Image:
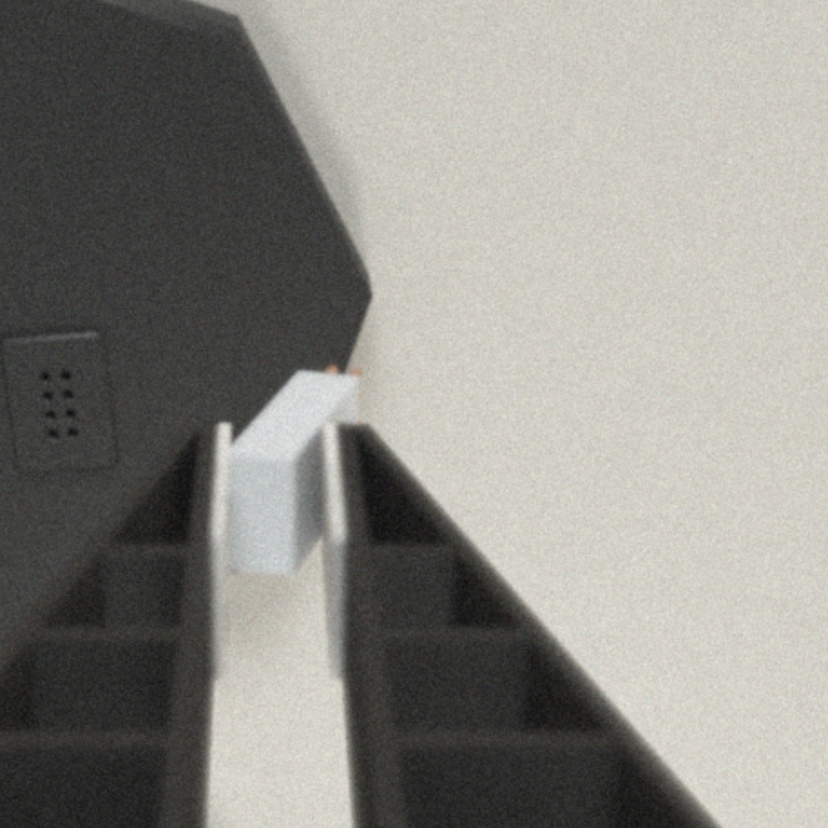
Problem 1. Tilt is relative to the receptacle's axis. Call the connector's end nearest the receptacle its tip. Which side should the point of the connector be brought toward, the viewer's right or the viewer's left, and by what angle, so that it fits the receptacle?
The viewer's left, 16°
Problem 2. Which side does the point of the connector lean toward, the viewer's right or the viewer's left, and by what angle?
The viewer's right, 16°
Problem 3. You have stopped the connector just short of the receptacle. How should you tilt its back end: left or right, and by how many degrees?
Right, 16°
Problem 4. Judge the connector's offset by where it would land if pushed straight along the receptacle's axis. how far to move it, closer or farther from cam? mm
farther, 18.8 mm
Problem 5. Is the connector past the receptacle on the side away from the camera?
No
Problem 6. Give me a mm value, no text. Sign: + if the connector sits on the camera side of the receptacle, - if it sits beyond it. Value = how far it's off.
18.8
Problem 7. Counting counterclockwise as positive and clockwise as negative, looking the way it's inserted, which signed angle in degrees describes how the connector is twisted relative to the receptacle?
-5°
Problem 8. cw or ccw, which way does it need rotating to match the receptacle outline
ccw
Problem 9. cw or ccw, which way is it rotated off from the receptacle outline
cw
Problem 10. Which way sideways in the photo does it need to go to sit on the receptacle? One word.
left
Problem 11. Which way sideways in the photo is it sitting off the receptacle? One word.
right
